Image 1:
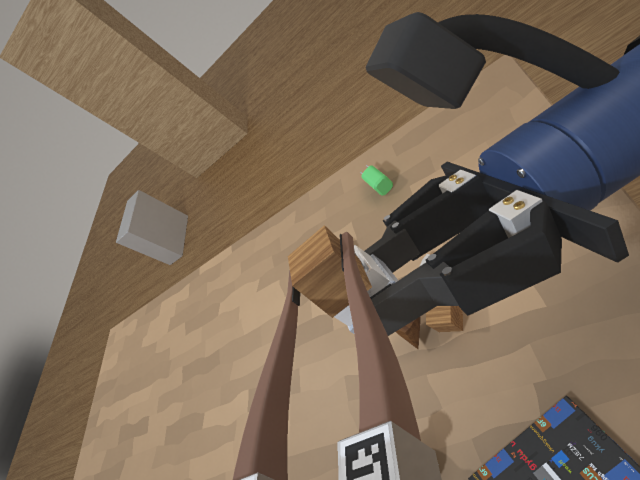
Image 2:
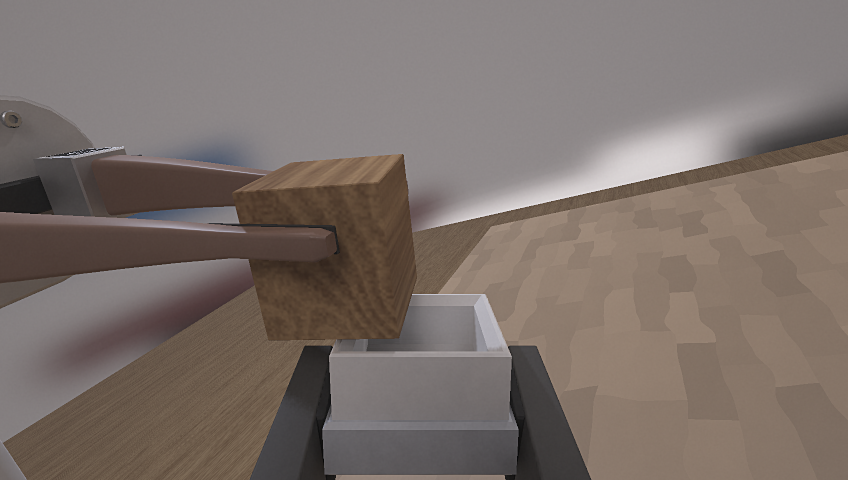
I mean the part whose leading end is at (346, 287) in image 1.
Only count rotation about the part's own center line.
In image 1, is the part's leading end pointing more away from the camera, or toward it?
away
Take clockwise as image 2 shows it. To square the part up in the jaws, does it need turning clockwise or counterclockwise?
clockwise
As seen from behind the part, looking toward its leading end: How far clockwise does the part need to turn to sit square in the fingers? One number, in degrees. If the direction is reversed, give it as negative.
12
